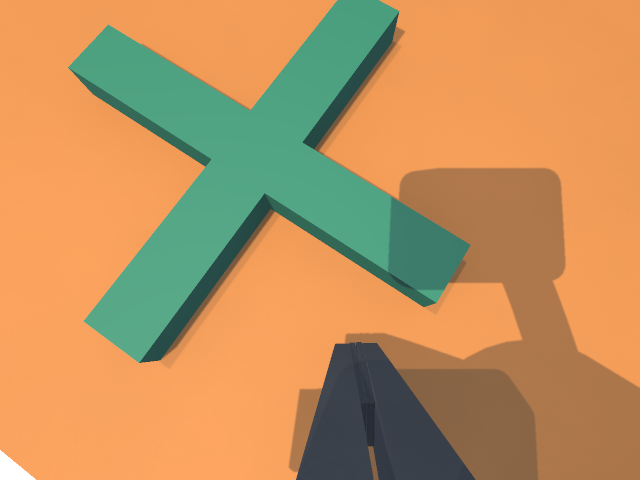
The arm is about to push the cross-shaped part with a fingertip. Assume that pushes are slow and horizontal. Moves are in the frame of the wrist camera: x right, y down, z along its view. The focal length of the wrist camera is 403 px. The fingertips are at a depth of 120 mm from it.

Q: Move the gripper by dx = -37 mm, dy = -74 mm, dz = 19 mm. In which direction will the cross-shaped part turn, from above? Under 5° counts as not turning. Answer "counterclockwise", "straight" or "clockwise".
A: straight

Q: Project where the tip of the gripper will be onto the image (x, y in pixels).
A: (244, 129)

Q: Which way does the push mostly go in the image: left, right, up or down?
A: up

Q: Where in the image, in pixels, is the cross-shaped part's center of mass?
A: (260, 161)

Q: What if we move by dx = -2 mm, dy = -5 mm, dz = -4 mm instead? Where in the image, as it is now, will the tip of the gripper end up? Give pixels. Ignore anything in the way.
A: (348, 346)

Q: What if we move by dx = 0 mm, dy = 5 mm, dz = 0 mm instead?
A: (355, 377)
